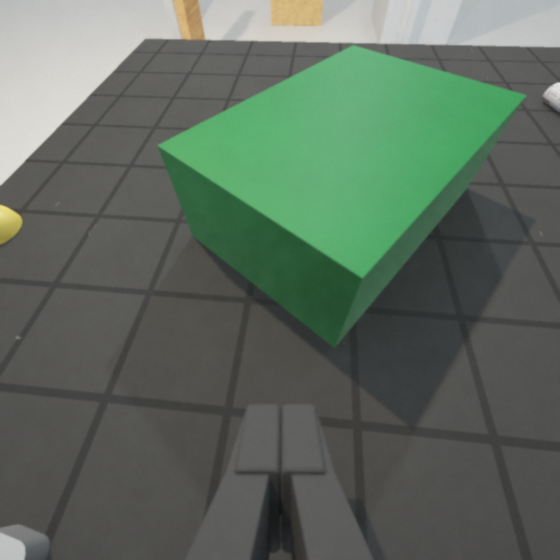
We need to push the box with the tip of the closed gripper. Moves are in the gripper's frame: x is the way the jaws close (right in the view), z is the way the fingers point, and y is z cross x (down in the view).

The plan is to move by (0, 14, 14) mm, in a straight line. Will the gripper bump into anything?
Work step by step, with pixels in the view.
Path of the gripper's tip: (281, 438) to (281, 443)
Height above the table: 34 mm to 15 mm
Nothing is in the way.
Answer: No
